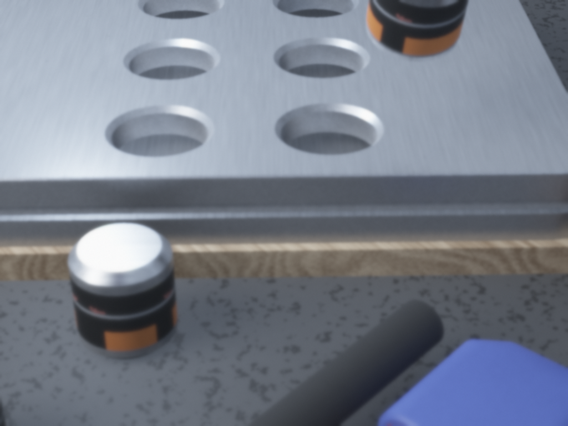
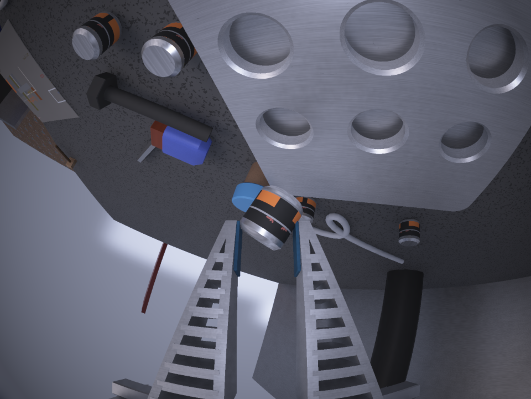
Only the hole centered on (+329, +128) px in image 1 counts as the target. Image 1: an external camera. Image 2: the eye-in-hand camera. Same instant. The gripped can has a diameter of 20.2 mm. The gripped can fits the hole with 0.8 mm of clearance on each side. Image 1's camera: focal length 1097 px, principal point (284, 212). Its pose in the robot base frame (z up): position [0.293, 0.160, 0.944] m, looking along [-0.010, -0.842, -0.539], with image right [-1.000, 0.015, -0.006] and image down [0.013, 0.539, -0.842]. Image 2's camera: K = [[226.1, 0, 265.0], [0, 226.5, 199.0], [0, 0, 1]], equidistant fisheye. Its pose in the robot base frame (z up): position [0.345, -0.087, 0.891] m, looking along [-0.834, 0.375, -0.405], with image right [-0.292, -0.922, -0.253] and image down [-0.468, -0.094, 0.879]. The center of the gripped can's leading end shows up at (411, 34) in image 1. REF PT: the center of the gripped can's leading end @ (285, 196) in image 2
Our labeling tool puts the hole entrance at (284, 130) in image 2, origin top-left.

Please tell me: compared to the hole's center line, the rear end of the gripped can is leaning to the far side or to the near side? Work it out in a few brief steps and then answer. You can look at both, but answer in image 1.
If it were straight, the gripped can would be seen about 67° from end-on
It's seen about 47° from end-on
Its rear end leans 67 - 47 = 20° to the near side, so its leading end points to the far side
So: Near side
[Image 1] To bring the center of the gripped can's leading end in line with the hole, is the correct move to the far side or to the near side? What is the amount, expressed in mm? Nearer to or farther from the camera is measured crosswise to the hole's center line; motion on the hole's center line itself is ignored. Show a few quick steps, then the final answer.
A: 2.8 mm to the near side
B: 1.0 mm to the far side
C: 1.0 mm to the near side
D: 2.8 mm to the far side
Image 1: leading end at (411, 34), hole at (329, 128)
Image 2: leading end at (285, 196), hole at (284, 130)
Let g be the gap along the axis, d the offset away from image 1's camera, and s the offset to the right in image 1
s ≈ 17.3 mm
In image 1 it looks 20.3 mm out along the axis: 0.88 g + 0.47 d - 0.02 s = 20.3
In image 2 it looks 8.4 mm across the axis (right is positive): 0.95 d + 0.33 s = 8.4
Solving: g = 21.9 mm, d = 2.8 mm
So: A
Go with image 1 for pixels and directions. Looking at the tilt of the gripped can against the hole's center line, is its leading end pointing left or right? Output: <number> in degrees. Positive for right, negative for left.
-5
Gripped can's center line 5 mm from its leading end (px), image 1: (414, 17)
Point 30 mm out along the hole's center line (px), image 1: (331, 1)
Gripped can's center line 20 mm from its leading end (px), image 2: (259, 236)
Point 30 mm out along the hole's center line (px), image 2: (265, 193)
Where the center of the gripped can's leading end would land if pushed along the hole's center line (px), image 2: (295, 156)
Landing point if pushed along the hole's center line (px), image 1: (406, 124)
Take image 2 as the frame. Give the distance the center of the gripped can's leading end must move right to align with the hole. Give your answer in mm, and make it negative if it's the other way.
-7.6
